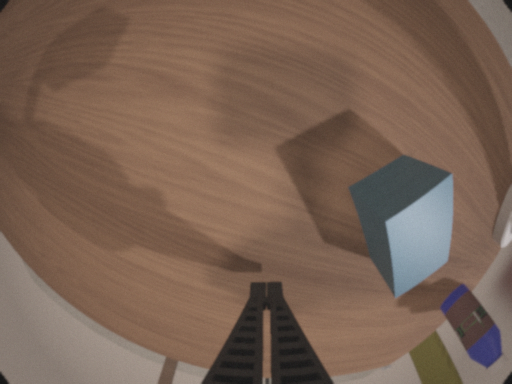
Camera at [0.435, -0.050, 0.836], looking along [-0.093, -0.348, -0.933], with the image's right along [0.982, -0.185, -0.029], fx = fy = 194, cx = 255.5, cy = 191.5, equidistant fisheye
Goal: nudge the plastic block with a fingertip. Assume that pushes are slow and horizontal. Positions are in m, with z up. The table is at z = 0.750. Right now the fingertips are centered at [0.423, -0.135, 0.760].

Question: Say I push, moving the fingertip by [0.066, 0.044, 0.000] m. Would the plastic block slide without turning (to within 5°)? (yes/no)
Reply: no

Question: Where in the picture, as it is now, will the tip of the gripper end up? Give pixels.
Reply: [385, 197]
